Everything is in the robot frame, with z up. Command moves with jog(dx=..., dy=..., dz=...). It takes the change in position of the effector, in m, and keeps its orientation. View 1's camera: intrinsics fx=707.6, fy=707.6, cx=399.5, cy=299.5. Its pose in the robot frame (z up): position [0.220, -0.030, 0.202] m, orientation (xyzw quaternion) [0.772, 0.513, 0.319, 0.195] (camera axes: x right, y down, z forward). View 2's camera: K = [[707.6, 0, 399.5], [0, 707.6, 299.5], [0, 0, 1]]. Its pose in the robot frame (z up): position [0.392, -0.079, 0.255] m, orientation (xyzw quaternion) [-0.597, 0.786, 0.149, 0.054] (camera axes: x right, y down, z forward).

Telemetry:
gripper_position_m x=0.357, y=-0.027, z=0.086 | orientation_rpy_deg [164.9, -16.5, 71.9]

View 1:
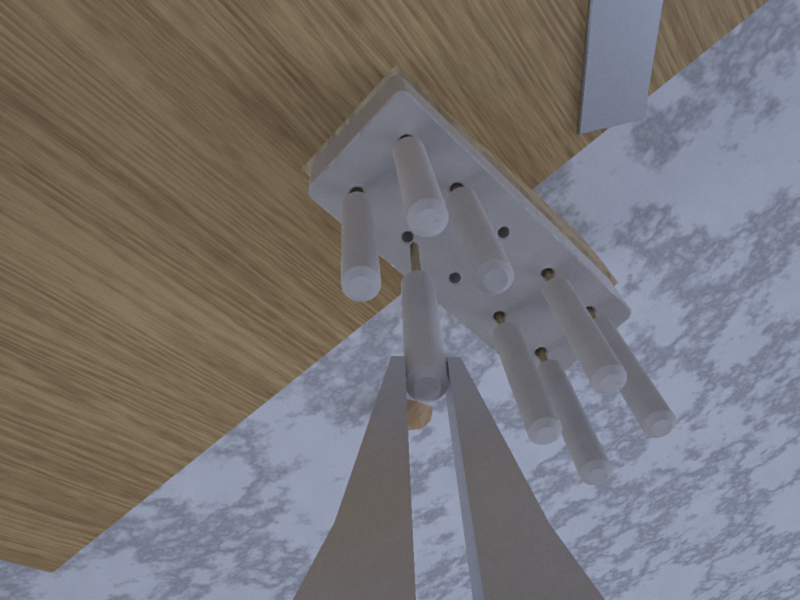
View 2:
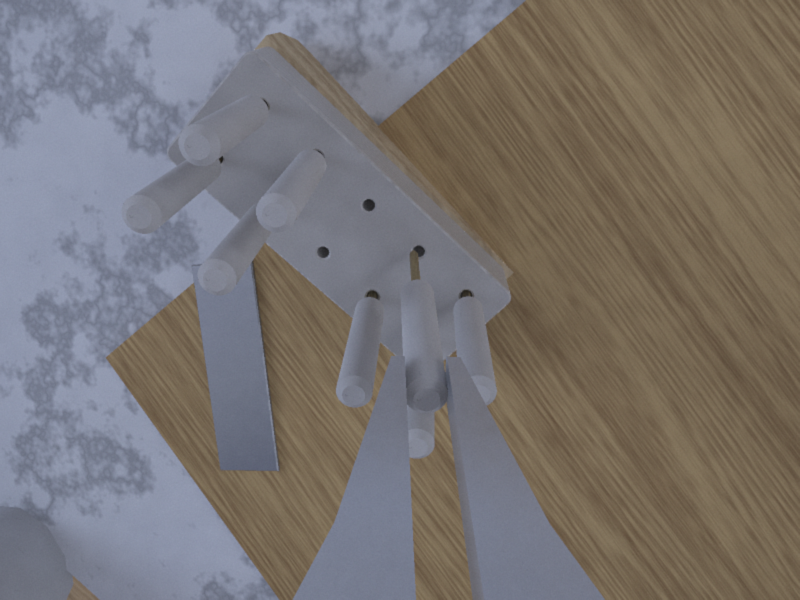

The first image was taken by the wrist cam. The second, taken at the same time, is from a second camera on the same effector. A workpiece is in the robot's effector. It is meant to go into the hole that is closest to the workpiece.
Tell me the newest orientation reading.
[164.9, -16.5, 71.9]
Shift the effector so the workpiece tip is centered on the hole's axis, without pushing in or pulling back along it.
jog(dx=-0.002, dy=-0.001, dz=-0.001)
